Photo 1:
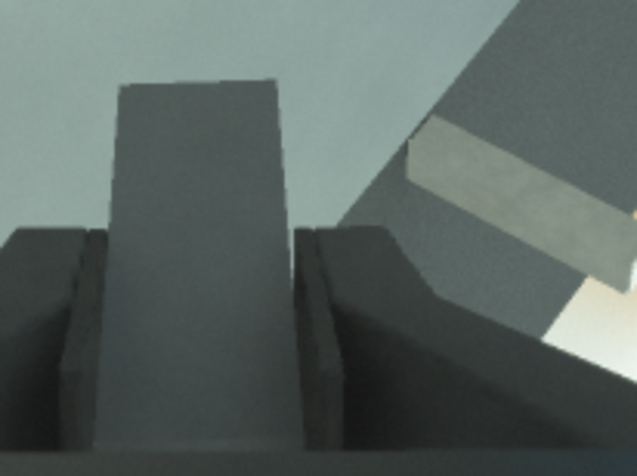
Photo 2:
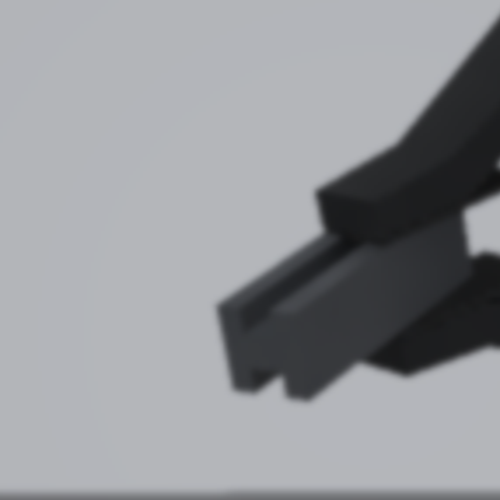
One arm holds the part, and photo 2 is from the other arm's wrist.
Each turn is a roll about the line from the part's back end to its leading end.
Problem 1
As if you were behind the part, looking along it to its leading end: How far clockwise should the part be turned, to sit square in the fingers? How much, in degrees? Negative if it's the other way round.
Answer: 2

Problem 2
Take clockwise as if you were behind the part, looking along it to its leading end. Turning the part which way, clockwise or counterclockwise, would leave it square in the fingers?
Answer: clockwise
